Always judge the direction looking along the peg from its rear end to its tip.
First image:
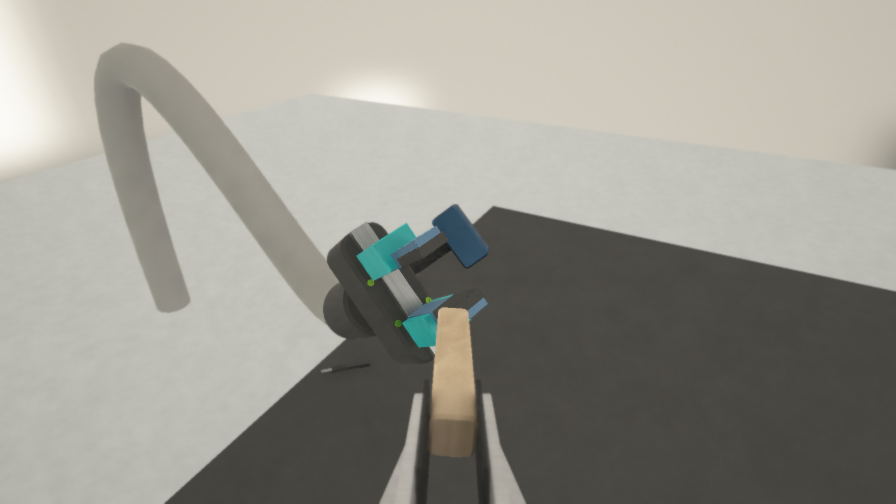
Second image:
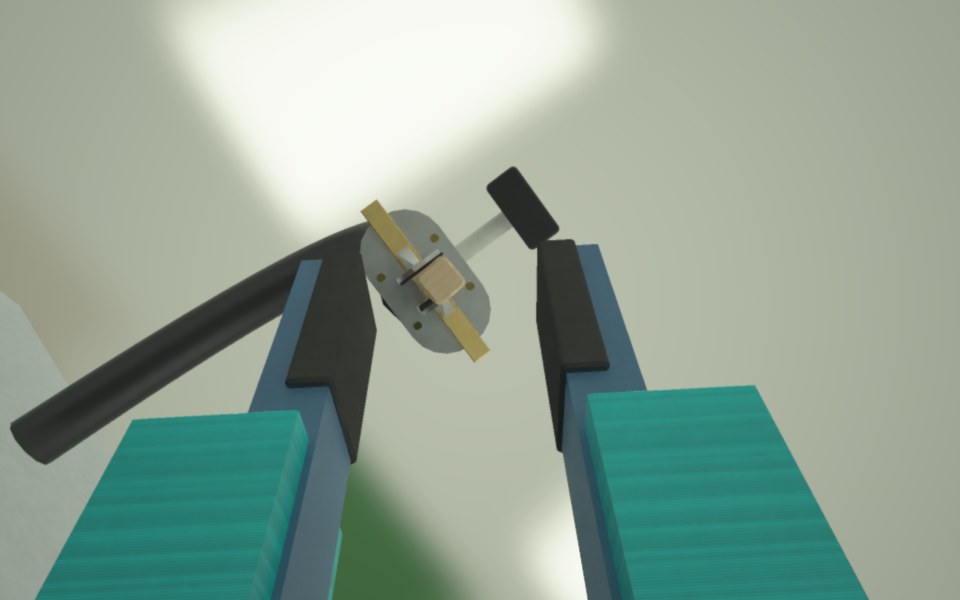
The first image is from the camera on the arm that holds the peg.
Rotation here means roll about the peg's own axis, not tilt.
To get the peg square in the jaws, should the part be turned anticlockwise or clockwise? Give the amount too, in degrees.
4 deg anticlockwise
